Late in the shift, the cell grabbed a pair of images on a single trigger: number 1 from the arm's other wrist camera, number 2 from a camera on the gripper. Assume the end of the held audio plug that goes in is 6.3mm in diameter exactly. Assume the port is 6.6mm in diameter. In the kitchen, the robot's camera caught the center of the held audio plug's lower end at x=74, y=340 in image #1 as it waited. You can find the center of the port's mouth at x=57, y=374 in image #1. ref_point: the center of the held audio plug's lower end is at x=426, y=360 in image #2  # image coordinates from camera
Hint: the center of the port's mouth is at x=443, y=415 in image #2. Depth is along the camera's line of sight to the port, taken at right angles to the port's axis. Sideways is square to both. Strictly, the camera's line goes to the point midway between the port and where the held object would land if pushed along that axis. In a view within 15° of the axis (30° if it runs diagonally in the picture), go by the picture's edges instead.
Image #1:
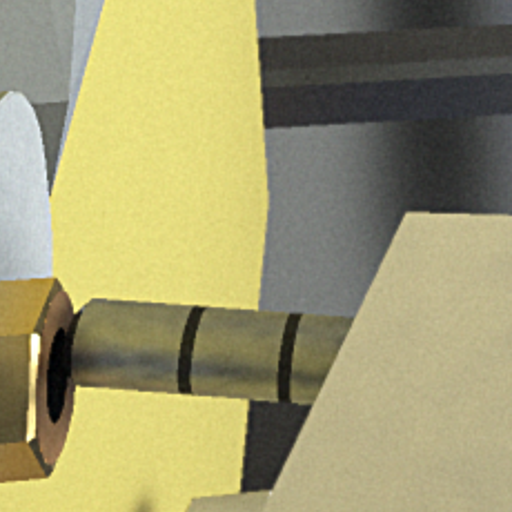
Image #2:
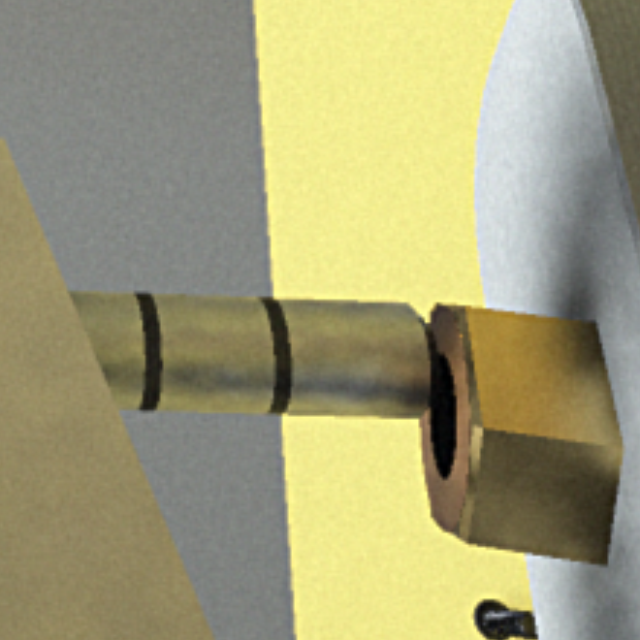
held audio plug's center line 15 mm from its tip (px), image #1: x=266, y=355
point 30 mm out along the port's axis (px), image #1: x=456, y=342
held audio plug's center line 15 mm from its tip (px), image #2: x=175, y=352
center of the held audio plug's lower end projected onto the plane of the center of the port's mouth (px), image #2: x=434, y=361
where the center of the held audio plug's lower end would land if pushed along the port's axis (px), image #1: x=67, y=341
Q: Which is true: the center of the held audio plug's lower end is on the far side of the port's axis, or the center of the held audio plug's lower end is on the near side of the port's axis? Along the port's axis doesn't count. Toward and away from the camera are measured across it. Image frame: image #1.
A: far side
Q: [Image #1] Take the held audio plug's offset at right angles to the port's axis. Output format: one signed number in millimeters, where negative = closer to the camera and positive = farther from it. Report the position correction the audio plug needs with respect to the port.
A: -2.5
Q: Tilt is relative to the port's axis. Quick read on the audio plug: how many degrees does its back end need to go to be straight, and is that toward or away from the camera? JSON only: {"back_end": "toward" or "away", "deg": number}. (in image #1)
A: {"back_end": "away", "deg": 5}
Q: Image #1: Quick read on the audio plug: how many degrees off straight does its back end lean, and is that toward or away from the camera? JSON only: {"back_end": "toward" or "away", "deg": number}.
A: {"back_end": "toward", "deg": 5}
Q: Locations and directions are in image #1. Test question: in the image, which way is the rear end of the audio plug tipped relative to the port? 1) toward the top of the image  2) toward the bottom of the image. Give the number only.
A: 2
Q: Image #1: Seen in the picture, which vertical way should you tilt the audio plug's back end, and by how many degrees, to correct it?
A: Up, 8°
